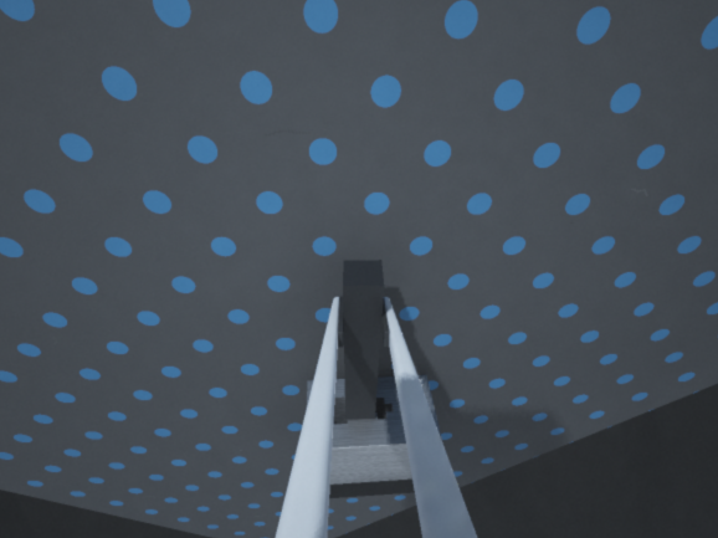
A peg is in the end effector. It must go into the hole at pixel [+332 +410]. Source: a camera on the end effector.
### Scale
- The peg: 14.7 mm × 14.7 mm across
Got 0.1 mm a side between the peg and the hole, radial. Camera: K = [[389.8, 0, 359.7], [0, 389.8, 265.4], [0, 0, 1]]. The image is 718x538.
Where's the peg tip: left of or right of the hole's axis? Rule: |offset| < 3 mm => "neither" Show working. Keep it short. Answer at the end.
Tip at [359, 406], hole at [332, 410]
Gap along the axis ≈ 1.5 mm
Pushed straight in, it lands at [359, 407]
Its miss has a component of 27.1 px right
Scale that way ≈ 1.95 px/mm
Offset = 27.1 / 1.95 = 13.9 mm
So: Right
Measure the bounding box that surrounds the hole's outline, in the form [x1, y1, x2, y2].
[317, 397, 348, 425]
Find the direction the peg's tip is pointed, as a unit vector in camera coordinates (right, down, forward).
[-0.01, 0.78, 0.63]
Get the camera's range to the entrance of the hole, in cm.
21.3 cm
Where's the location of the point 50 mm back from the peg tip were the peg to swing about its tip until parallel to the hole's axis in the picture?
[361, 342]
